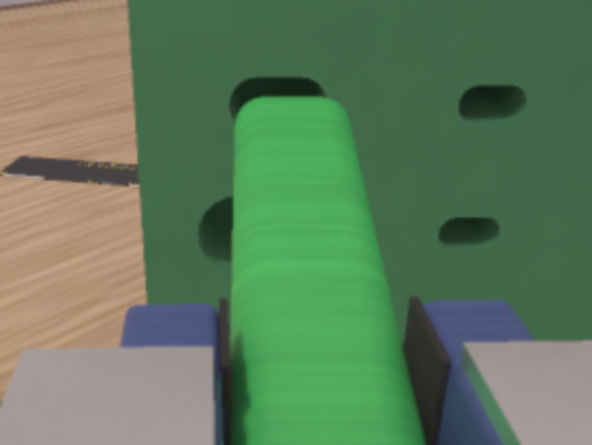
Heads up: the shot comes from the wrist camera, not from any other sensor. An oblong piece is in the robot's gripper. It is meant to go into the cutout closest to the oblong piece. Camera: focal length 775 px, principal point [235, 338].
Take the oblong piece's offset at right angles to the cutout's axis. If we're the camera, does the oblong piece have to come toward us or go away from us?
away from us
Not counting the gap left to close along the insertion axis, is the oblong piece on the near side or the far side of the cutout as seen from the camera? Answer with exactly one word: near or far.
near
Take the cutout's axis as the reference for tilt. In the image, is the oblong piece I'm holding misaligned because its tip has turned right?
Yes
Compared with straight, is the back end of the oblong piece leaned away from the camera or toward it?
Away from the camera
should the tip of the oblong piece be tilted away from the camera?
yes
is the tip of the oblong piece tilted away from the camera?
no
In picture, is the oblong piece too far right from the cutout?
Yes
